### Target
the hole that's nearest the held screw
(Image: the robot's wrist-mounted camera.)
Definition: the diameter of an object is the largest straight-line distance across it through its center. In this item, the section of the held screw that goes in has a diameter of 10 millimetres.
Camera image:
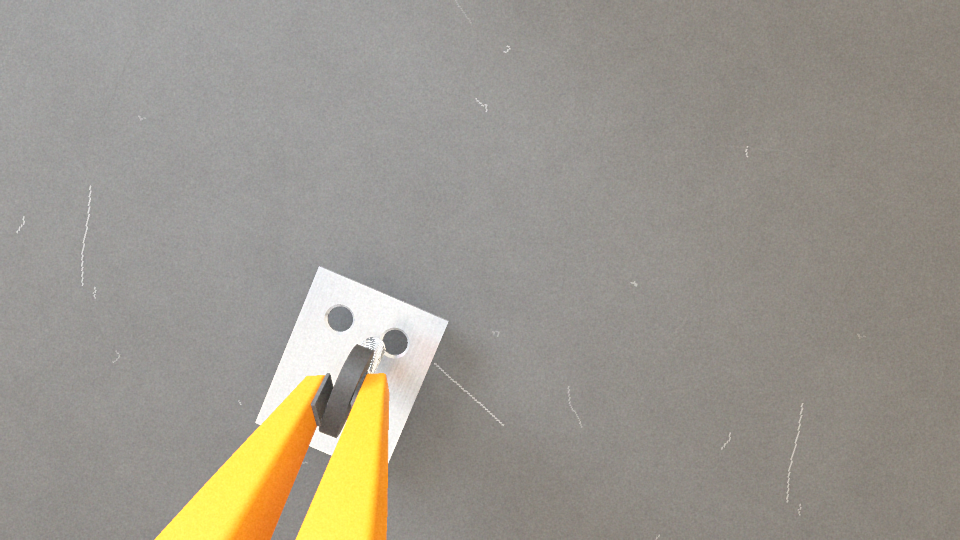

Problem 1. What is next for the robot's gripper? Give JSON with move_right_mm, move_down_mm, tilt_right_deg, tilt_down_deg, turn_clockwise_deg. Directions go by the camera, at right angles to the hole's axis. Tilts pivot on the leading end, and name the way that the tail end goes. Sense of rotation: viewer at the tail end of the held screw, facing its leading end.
{"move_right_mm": 8.0, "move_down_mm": -1.6, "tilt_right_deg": 0, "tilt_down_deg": -11, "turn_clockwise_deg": 0}

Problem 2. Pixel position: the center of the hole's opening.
(394, 343)

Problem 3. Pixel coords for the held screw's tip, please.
(373, 347)

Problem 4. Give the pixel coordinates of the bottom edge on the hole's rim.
(394, 355)

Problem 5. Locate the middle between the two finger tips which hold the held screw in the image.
(348, 382)

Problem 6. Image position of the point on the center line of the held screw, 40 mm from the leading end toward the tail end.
(341, 400)

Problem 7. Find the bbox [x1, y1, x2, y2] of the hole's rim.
[381, 330, 407, 355]

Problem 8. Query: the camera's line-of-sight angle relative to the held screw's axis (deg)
27.2°

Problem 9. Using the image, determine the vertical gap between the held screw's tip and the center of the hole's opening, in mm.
1.6 mm

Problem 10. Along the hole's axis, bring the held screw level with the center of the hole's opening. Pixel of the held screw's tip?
(374, 346)
